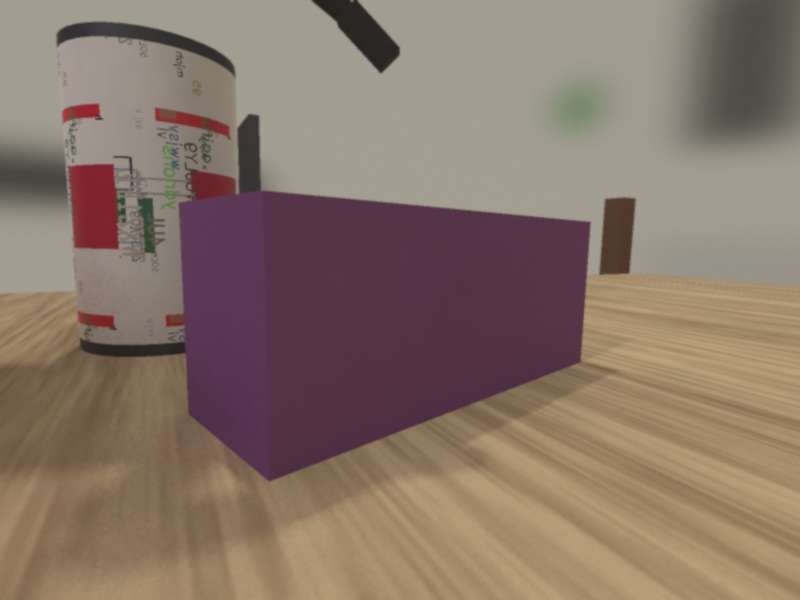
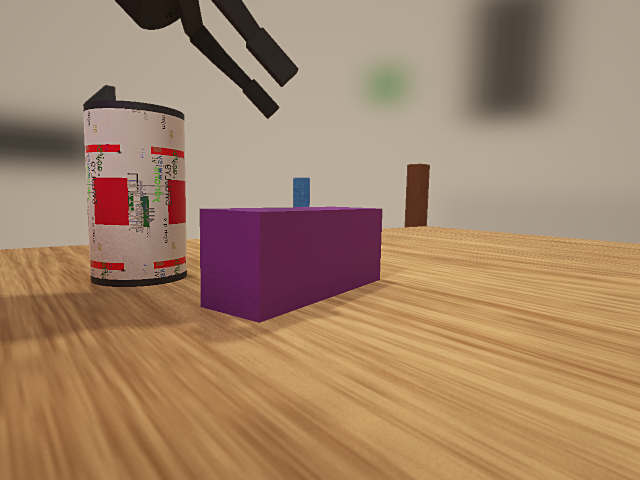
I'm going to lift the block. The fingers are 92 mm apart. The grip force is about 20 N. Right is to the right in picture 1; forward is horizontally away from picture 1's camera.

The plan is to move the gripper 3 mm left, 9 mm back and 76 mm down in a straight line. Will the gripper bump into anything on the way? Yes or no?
Yes
